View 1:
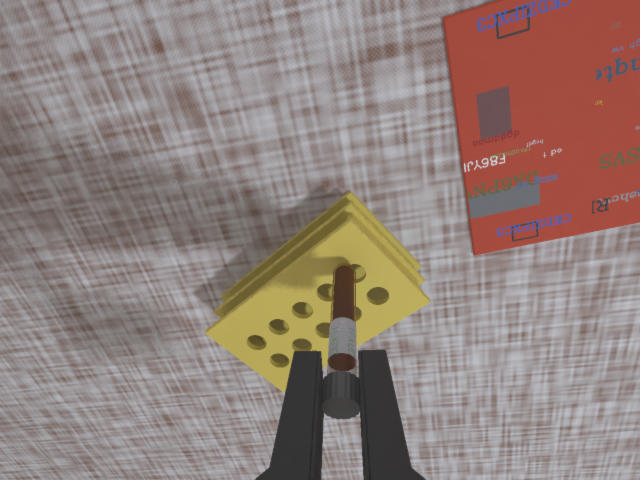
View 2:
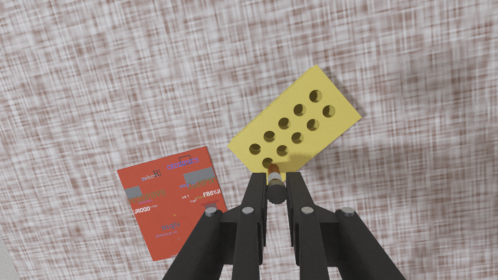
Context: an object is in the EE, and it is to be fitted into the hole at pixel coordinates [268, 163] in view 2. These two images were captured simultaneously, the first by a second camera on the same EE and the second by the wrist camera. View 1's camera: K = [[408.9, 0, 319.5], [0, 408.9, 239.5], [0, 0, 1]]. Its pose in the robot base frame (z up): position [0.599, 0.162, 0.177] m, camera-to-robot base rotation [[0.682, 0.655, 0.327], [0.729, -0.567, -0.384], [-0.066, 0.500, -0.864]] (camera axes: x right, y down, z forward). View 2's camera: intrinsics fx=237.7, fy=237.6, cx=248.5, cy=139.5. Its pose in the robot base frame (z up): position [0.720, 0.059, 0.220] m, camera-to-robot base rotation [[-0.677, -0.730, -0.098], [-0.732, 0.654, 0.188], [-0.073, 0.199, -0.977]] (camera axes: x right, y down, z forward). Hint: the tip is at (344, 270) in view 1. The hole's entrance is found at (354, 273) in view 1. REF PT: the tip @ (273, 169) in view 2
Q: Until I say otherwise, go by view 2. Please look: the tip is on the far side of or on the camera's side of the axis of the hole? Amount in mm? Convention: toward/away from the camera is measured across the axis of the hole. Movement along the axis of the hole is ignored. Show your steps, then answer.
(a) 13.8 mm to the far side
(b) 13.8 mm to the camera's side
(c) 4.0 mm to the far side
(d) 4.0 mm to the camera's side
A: View 2: tip at (273, 169), hole at (268, 163)
View 1: tip at (344, 270), hole at (354, 273)
Let g be the gap along the axis, d the offset away from view 2's camera, and s the offset to the right in view 2
s ≈ 4.1 mm
In view 2 it looks 4.8 mm out along the axis: 0.29 g + 0.96 d - 0.03 s = 4.8
In view 1 it looks -1.2 mm out along the axis: 0.57 g - 0.82 d + 0.02 s = -1.2
Solving: g = 3.6 mm, d = 4.0 mm
So: c

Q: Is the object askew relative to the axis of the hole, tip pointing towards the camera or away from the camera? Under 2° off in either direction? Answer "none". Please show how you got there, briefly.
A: Tip at (273, 169)
50 mm back along its center line: (275, 187)
If it were straight, that would be at (275, 195)
The difference has a component of 7.7 px towards the camera
At about 1.55 px/mm, that's 7.7 / 1.55 = 5.0 mm
Its back end leans asin(5.0 / 50) = 6° that way, so its tip points away from the camera
So: Away

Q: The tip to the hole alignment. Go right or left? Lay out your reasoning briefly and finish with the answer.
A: Tip at (273, 169), hole at (268, 163)
Gap along the axis ≈ 3.6 mm
Pushed straight in, it lands at (273, 167)
Its miss has a component of 5.0 px right
Scale that way ≈ 1.21 px/mm
Offset = 5.0 / 1.21 = 4.1 mm
So: Left
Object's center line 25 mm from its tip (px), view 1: (343, 314)
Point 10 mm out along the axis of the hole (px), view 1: (354, 287)
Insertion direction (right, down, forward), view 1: [0.07, -0.50, 0.86]
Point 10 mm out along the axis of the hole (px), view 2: (268, 167)
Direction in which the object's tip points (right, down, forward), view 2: [0.07, -0.10, 0.99]
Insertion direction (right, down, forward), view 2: [0.07, -0.20, 0.98]
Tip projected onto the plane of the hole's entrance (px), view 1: (344, 266)

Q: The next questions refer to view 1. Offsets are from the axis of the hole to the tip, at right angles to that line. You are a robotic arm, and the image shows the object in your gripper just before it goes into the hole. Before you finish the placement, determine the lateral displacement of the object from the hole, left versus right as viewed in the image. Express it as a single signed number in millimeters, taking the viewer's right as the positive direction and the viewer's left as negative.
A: -4.3 mm
